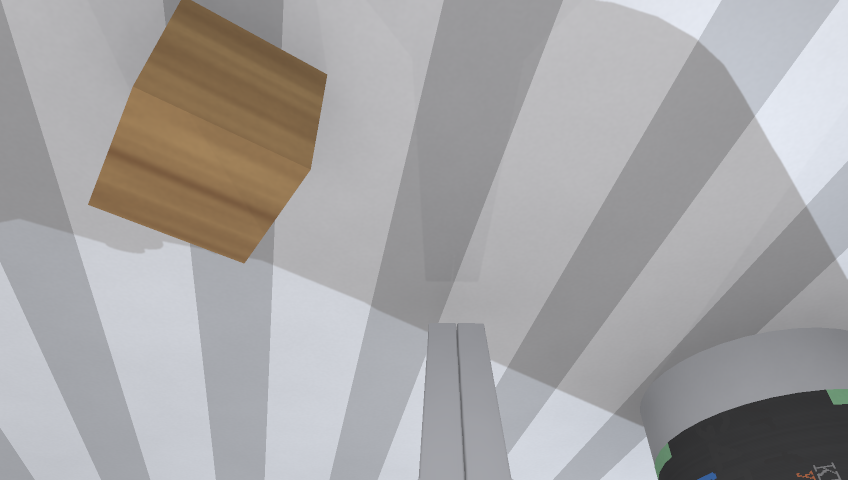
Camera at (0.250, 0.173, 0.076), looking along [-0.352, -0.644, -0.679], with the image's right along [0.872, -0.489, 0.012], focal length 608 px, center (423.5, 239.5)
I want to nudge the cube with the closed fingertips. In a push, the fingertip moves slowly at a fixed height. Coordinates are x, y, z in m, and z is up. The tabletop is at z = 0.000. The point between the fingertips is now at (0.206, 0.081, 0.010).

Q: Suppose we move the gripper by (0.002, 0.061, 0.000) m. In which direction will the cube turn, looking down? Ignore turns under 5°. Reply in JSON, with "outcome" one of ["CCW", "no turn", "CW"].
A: {"outcome": "CCW"}

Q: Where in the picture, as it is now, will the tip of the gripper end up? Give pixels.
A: (251, 123)

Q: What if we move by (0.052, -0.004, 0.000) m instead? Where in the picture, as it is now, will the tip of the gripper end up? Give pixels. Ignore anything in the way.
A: (737, 273)
